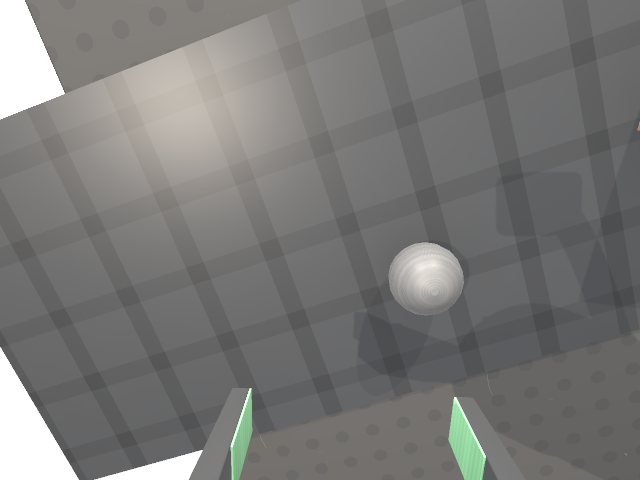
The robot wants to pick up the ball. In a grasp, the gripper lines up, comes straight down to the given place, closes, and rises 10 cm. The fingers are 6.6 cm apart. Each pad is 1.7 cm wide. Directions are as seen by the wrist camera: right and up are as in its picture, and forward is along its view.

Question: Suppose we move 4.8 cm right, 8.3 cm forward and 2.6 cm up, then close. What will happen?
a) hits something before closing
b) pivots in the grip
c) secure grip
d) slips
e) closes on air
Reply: c

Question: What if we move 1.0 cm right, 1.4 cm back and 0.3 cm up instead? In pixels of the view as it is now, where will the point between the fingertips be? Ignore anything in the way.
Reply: (388, 425)

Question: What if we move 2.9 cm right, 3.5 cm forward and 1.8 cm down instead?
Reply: (413, 419)

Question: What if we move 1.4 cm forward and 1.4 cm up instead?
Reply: (347, 358)
